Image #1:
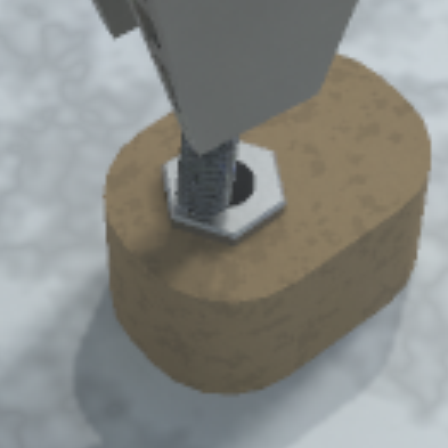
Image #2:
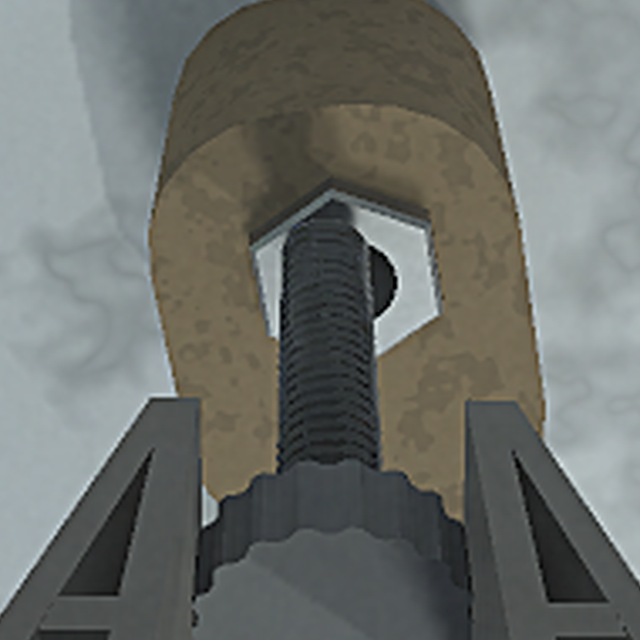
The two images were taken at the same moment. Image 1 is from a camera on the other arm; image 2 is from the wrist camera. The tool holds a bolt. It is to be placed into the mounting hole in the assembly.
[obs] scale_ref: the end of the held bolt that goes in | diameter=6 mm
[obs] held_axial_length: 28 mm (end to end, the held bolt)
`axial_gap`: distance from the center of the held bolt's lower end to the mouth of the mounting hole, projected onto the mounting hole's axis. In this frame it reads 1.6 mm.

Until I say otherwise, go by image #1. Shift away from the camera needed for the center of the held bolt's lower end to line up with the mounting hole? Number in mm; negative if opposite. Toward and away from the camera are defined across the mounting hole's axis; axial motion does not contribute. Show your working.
Image #1: leading end at (202, 196), mounting hole at (223, 182)
Image #2: leading end at (325, 252), mounting hole at (347, 283)
Let g be the gap along the axis, d the offset away from image #1's camera, and s the offset to the right in image #1
s ≈ -2.2 mm
In image #1 it looks -1.6 mm out along the axis: 0.59 g + 0.81 d + 0.01 s = -1.6
In image #2 it looks -1.4 mm across the axis (right is positive): 0.85 d - 0.53 s = -1.4
Solving: g = 1.5 mm, d = -3.0 mm
Answer: 3.0
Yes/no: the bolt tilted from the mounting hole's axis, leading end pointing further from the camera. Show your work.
Leading end at (202, 196)
10 mm back along its center line: (210, 134)
If it were straight, that would be at (202, 139)
The difference has a component of 4.8 px further from the camera
At about 7.83 px/mm, that's 4.8 / 7.83 = 0.6 mm
Its tail end leans asin(0.6 / 10) = 3° that way, so its leading end points nearer to the camera
Answer: no
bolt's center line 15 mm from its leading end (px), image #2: (329, 428)
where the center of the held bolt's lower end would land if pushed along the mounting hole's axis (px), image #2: (324, 238)
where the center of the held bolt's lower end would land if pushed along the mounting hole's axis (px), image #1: (202, 205)
